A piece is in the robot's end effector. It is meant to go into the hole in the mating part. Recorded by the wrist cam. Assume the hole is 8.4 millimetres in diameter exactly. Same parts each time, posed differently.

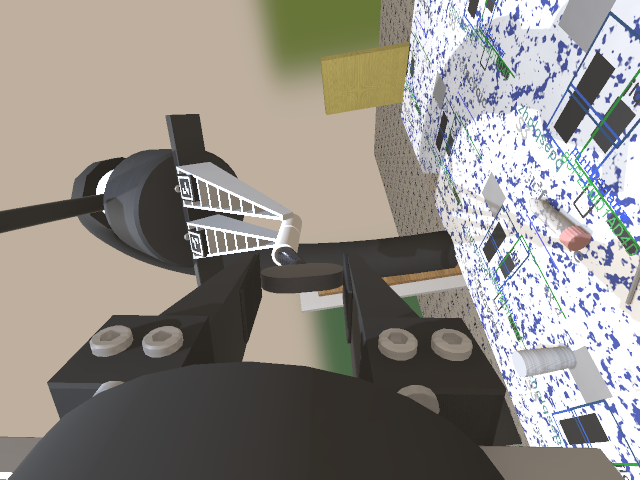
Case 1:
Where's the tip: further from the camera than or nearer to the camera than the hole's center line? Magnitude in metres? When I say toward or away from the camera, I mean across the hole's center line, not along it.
nearer, 0.0013 m

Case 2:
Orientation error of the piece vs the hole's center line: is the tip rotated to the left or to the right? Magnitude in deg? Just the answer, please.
left, 10°

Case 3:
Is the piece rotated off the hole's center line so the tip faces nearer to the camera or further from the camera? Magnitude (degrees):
further, 17°
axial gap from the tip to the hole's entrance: 0.0020 m

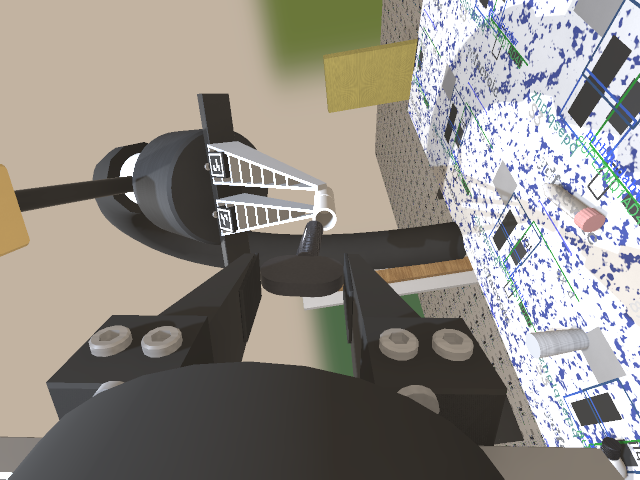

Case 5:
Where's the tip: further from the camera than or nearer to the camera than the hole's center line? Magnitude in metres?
further, 0.0002 m

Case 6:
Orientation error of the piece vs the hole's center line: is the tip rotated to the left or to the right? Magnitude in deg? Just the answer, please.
right, 4°

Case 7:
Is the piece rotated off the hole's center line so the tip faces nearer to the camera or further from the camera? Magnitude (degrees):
nearer, 2°
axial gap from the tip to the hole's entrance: 0.0121 m

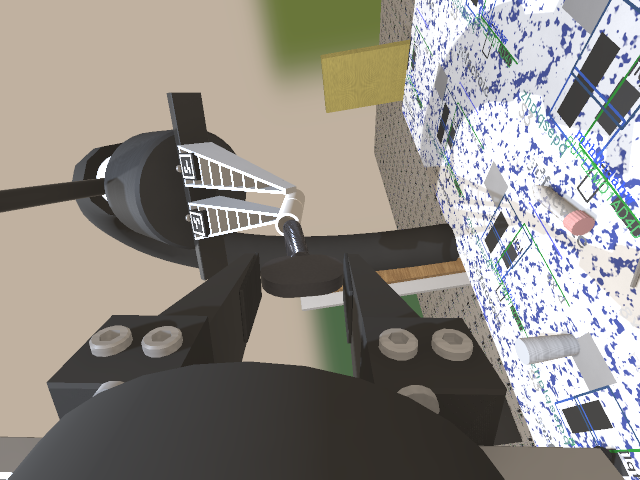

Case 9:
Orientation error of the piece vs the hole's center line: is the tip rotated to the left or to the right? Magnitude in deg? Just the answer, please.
left, 10°
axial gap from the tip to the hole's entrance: 0.0027 m

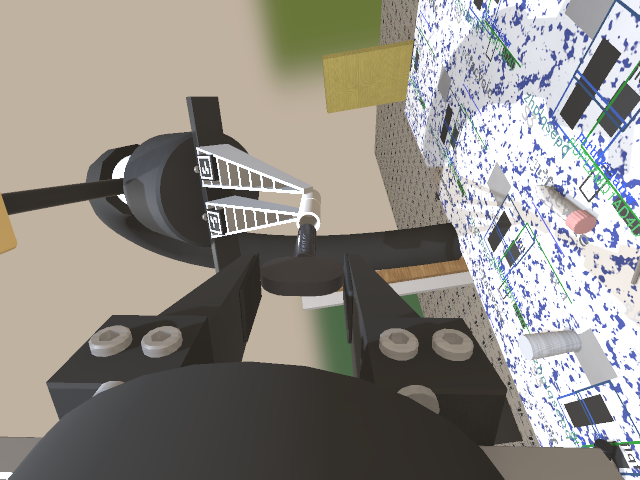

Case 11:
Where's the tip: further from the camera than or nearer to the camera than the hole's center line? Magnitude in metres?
0.0000 m

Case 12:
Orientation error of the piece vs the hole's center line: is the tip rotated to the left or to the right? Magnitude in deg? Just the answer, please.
0°

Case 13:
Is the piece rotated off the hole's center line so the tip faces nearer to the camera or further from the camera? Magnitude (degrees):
0°
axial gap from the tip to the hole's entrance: 0.0114 m

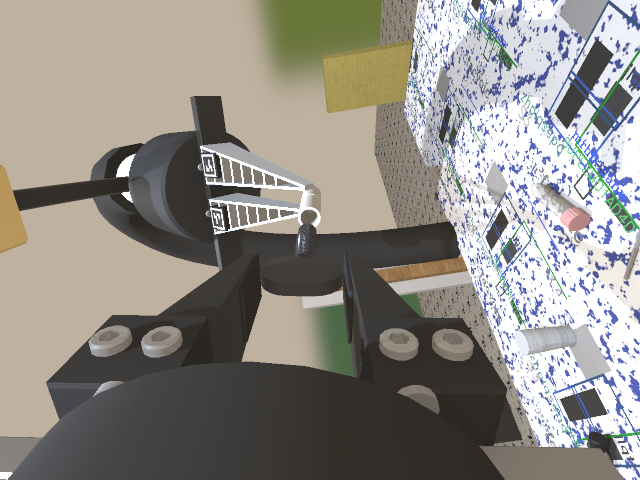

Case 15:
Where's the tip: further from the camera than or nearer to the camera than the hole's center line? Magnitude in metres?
0.0000 m

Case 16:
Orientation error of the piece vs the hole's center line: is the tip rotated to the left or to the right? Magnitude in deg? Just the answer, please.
0°

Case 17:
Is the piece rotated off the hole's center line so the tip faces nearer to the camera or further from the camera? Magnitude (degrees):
0°
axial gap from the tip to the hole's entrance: 0.0191 m

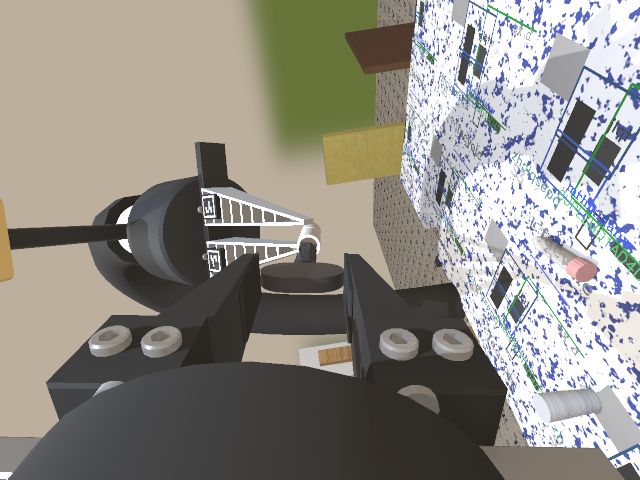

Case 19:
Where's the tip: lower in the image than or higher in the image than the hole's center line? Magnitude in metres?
0.0000 m

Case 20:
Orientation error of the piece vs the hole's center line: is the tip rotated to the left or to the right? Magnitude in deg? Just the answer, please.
0°

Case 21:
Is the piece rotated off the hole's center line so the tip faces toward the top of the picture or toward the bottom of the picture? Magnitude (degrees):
0°

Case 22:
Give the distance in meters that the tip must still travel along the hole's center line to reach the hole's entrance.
Can't tell exactly from nearly end-on: probably 0.0000 to 0.0130 m. A side view would help.

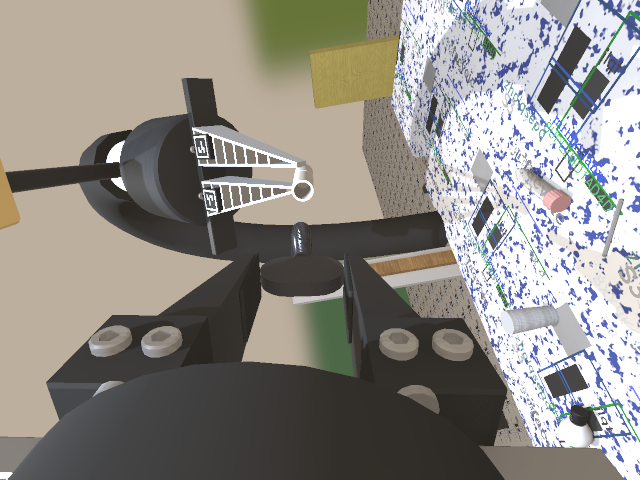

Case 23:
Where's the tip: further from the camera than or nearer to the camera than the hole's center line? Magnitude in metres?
further, 0.0098 m

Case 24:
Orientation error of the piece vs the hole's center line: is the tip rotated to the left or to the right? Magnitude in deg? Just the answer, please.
left, 2°

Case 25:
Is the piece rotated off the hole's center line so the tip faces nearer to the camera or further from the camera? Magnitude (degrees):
0°

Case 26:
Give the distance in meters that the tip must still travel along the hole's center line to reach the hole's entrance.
Can't tell exactly from nearly end-on: probably 0.0140 to 0.0330 m. A side view would help.

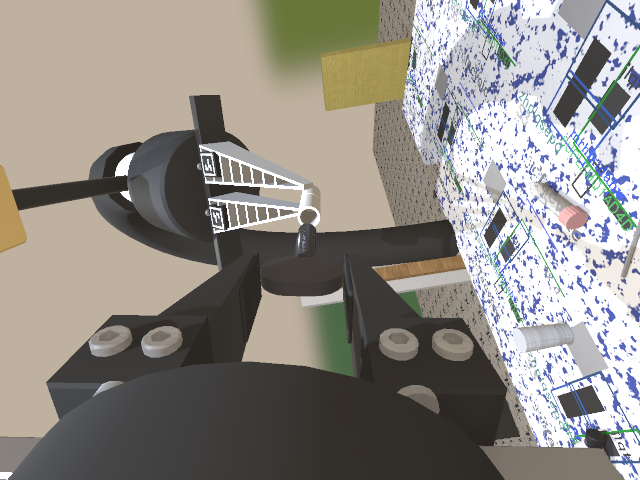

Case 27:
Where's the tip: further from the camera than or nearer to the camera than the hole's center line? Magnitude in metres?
0.0000 m

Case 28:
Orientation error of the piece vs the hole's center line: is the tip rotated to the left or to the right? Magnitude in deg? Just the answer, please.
0°

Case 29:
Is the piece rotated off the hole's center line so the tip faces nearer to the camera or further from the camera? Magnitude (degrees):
0°
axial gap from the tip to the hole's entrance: 0.0196 m
